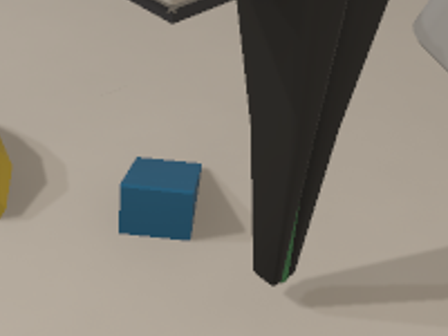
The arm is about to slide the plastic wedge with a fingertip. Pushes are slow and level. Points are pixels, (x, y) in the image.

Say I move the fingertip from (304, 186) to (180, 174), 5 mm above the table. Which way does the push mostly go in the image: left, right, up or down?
left

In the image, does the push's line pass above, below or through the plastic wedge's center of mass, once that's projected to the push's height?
Above it

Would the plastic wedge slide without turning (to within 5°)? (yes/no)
no
